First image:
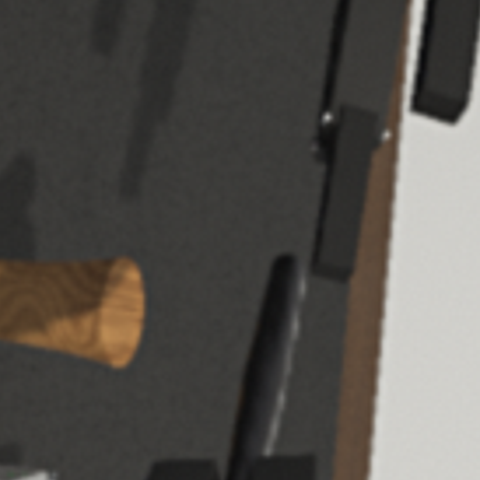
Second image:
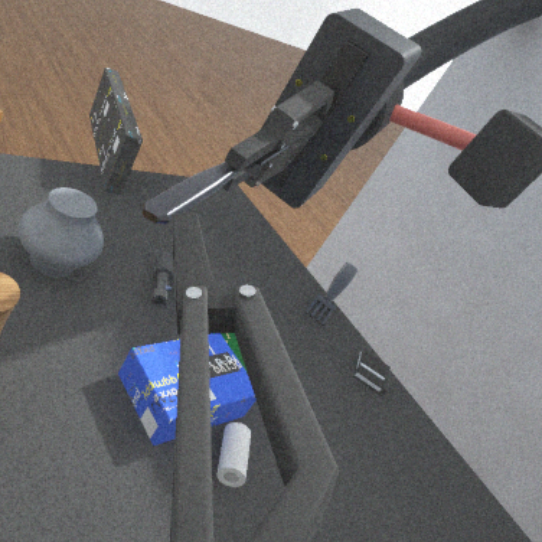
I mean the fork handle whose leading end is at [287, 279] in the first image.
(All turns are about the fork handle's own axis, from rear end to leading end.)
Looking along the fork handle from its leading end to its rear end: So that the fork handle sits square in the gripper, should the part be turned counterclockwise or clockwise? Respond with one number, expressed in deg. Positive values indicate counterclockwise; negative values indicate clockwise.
-15
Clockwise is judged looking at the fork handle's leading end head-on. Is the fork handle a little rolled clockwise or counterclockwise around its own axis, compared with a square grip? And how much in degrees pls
15° counterclockwise
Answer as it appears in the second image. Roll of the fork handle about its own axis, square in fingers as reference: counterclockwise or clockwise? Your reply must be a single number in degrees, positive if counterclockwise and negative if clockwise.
15
